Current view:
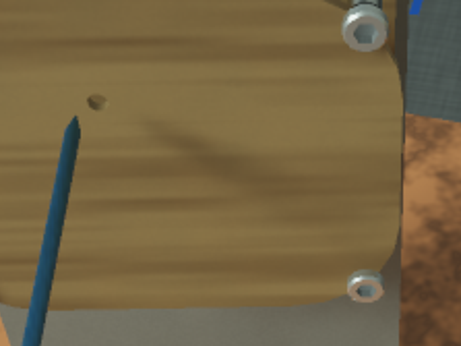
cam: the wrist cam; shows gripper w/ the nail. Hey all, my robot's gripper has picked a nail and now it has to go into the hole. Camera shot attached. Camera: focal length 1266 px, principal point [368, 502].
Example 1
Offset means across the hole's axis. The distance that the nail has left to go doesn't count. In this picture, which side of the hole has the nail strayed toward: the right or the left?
It has strayed toward the left.
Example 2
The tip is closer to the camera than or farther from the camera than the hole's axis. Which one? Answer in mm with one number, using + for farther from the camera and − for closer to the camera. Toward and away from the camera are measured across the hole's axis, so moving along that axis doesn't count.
-1.3
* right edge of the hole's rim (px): [108, 104]
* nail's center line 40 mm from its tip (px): [34, 327]
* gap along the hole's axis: 5.5 mm
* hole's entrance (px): [97, 102]
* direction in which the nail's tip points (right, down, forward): [0.00, -0.83, 0.56]
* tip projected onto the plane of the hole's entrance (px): [79, 91]
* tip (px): [76, 116]
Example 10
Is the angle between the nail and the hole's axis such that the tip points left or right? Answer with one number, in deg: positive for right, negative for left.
1
